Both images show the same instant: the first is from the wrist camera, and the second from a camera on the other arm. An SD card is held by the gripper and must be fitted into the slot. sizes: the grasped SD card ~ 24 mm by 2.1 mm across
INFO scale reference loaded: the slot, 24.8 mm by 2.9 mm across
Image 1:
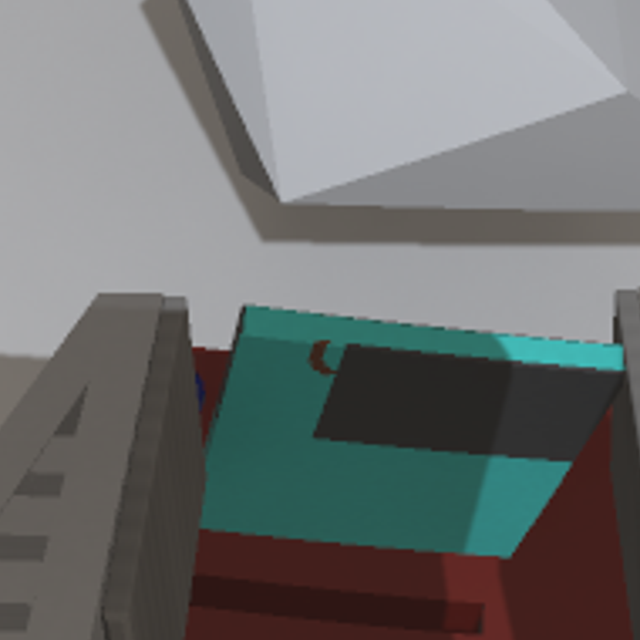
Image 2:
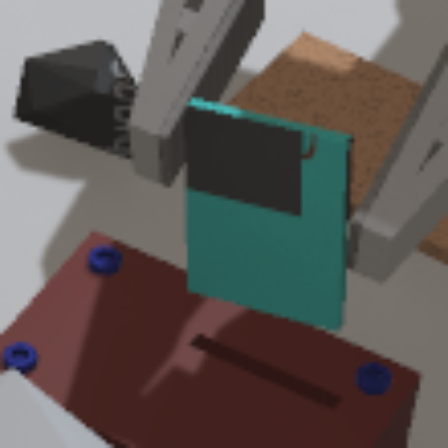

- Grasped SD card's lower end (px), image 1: (351, 532)
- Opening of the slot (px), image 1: (328, 605)
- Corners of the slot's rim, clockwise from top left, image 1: (175, 571), (484, 603), (483, 635), (170, 603)
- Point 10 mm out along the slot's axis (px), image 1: (332, 549)
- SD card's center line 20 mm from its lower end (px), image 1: (401, 422)
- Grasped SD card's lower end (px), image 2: (264, 308)
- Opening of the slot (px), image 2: (264, 371)
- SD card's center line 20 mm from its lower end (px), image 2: (266, 193)
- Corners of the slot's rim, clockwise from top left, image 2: (198, 333), (342, 397), (333, 410), (188, 345)
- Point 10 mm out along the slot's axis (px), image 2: (270, 325)
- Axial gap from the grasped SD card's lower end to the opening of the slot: 13.0 mm
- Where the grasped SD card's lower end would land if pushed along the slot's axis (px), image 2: (257, 367)
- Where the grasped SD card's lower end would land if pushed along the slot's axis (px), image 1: (343, 606)
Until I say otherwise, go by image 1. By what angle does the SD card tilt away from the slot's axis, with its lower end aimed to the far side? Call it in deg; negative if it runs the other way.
5
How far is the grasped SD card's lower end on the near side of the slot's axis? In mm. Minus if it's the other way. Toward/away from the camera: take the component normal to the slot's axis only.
0.0
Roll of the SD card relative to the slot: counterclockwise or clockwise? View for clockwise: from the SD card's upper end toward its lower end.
Counterclockwise
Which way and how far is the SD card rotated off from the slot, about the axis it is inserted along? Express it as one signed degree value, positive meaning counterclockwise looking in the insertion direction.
+4°
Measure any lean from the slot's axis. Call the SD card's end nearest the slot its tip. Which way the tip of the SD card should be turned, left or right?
It should be turned to the right.
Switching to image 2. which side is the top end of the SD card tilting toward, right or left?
left
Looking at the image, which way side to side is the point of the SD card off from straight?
Right
